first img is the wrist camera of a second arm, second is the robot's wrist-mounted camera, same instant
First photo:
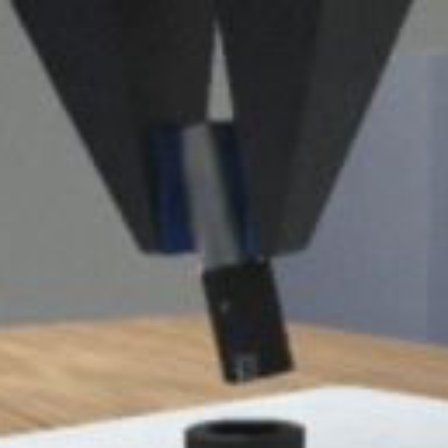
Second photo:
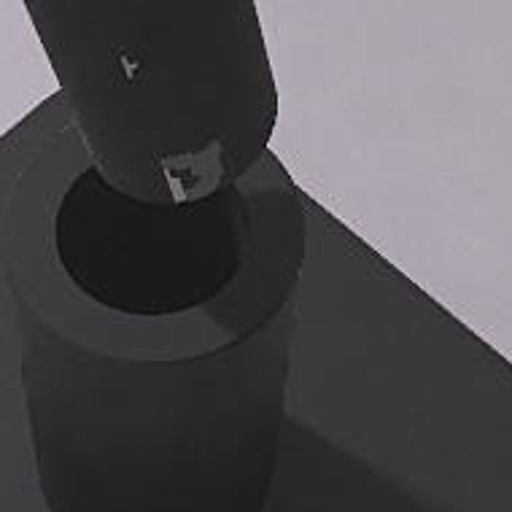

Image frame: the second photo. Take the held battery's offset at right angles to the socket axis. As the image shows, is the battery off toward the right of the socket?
Yes
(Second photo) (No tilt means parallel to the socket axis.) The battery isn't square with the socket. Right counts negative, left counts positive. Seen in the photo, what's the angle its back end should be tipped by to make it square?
-13°
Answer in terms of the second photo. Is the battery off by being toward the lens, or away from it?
Away from the lens, 2.5 mm.
